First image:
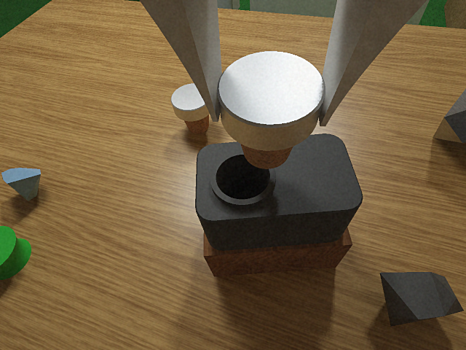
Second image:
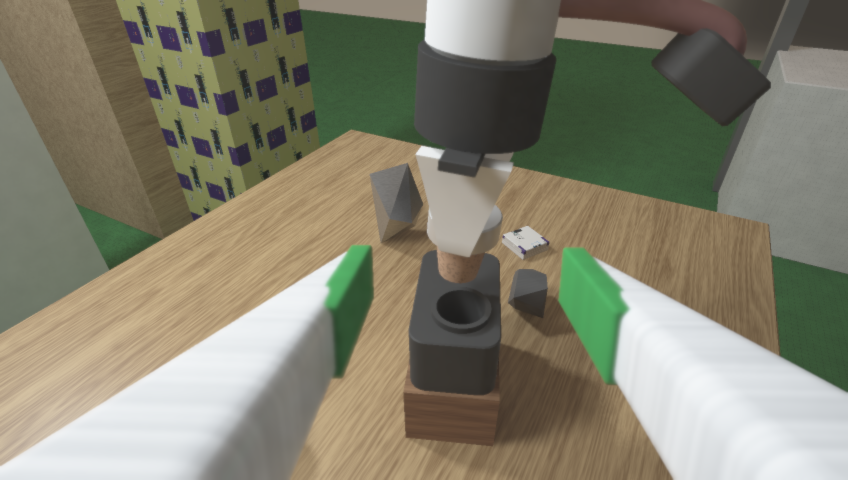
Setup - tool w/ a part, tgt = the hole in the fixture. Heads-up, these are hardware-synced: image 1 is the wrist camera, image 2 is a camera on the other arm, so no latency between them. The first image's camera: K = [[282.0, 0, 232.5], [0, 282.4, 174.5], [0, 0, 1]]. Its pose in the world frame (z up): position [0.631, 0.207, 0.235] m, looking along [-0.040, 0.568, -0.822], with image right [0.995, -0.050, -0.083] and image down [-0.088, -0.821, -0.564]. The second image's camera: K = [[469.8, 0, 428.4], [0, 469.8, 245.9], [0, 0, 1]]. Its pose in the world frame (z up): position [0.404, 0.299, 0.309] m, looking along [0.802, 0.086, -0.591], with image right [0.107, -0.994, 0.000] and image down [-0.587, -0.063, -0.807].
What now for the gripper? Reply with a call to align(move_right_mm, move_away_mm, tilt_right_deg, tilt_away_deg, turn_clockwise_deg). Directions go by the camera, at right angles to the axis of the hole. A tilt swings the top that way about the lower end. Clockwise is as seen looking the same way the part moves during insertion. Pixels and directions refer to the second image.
align(3.2, -14.3, -4, -1, 0)
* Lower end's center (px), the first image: (266, 149)
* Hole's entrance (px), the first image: (242, 175)
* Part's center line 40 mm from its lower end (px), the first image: (269, 94)
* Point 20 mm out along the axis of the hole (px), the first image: (240, 154)
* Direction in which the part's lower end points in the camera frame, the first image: [0.06, 0.51, 0.86]
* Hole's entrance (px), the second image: (461, 306)
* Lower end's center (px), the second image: (458, 270)
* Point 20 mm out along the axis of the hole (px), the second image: (462, 283)
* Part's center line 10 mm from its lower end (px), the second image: (459, 258)
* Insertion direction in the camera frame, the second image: [0.00, 0.81, 0.59]
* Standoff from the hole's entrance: 18.3 mm
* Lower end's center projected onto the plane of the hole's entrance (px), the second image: (457, 291)
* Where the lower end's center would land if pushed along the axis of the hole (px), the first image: (265, 168)
